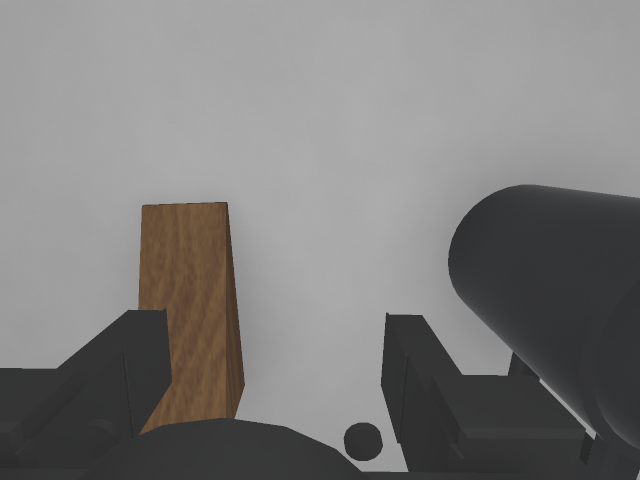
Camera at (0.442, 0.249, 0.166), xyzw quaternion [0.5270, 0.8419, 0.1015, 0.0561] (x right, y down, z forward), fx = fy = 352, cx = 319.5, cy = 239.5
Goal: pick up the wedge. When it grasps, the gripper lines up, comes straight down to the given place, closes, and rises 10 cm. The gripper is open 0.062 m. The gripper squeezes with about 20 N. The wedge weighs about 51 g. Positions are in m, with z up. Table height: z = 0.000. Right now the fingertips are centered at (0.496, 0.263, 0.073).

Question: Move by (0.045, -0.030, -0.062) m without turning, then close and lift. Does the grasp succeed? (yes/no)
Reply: yes
